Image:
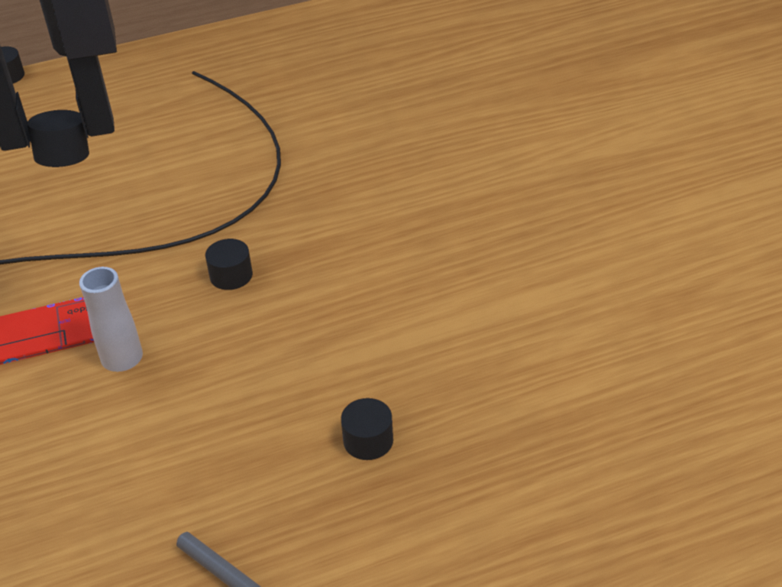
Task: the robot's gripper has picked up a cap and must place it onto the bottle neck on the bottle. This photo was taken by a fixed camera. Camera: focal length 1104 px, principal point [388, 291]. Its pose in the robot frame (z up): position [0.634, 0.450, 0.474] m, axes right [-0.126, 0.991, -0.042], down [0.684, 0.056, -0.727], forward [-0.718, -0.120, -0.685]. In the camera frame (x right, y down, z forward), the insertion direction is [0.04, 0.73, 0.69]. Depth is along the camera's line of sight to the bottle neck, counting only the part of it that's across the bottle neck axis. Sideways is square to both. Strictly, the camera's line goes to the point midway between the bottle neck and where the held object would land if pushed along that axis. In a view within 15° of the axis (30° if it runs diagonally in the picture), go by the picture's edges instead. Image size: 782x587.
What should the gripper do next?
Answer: Swing the cap's rear end 7° to the left and 10° nearer to the camera, pivoting on its lower end. Shift the cap 4.2 mm nearer to the camera. Then slide it straight on.
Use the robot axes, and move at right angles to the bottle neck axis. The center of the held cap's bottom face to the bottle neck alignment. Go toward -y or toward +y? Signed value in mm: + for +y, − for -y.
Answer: 1.8
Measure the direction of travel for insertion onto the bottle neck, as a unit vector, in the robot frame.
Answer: [0.00, 0.00, -1.00]
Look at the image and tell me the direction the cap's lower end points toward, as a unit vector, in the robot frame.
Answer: [0.21, -0.02, -0.98]
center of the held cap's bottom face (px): [61, 156]
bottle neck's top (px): [98, 279]
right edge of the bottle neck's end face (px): [116, 274]
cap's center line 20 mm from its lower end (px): [55, 120]
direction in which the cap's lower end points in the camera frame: [0.00, 0.85, 0.52]
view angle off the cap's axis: 66°
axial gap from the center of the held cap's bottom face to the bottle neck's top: 85.3 mm
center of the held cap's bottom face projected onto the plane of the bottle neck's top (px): [97, 274]
